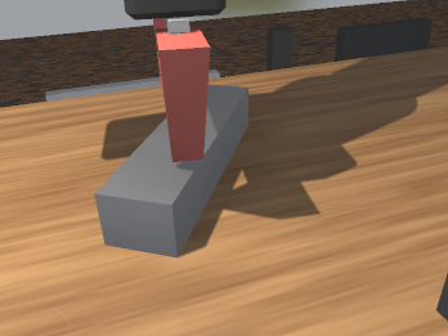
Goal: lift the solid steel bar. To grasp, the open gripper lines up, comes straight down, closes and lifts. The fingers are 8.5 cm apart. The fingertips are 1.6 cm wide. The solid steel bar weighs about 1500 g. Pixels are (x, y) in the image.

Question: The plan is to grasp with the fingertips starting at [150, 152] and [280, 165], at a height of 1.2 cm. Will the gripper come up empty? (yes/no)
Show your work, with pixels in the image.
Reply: Way in: clear.
The fingers overlap it by 2.0 cm from their tips.
Width at the pads: 3.9 cm
Once gripped, the pads press on it head-on.
Weight: about 1500 g
Center of mass: [190, 151], 0.1 cm horizontally from the middle of where it's gripped
The pads can hold that.
Answer: no
